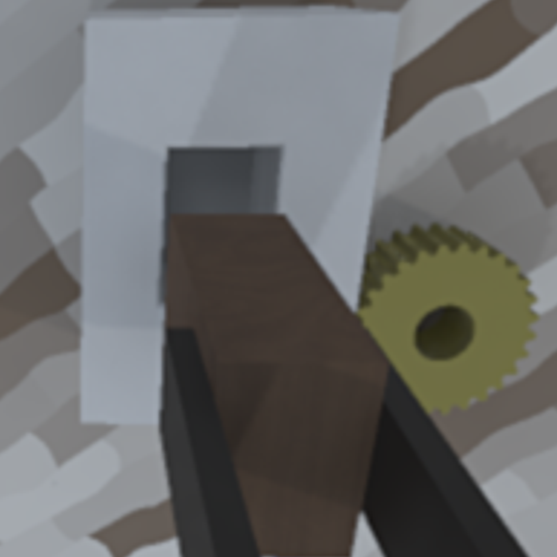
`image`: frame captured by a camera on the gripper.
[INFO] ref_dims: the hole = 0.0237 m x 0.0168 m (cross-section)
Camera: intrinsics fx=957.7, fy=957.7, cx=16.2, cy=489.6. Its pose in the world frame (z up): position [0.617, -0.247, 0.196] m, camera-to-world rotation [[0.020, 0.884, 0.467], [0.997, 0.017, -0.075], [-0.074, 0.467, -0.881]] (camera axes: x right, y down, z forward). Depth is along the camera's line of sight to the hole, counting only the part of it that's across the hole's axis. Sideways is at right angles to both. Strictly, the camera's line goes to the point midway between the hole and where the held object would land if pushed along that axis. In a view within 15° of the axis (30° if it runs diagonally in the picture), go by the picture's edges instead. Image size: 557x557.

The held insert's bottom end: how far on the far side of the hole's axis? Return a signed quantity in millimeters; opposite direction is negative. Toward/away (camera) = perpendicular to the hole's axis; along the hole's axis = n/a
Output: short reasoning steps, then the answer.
Tip at [220, 291], hole at [218, 228]
Gap along the axis ≈ 6.4 mm
Pushed straight in, it lands at [215, 279]
Its miss has a component of 44.7 px away from the camera
Scale that way ≈ 6.26 px/mm
Offset = 44.7 / 6.26 = 7.1 mm
=> 7.1
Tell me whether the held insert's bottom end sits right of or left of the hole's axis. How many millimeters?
3.5 mm left
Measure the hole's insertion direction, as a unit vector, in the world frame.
[0.00, 0.00, -1.00]
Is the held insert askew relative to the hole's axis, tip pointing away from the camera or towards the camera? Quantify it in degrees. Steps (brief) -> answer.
If it were straight, the held insert would be seen about 18° from end-on
It's seen about 21° from end-on
Its rear end leans 21 - 18 = 3° away from the camera, so its tip points towards the camera
=> 3° towards
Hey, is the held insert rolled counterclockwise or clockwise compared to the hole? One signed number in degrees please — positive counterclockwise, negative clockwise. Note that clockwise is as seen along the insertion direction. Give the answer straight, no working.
0
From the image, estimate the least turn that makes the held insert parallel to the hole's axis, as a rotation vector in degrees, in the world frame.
[1, -3, 0]
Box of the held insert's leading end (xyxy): [161, 212, 284, 362]
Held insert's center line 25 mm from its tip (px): [245, 357]
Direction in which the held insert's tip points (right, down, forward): [0.05, -0.52, 0.85]
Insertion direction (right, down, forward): [0.07, -0.47, 0.88]
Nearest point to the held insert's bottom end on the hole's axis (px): [223, 238]
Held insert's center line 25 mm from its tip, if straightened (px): [242, 346]
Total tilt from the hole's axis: 4°
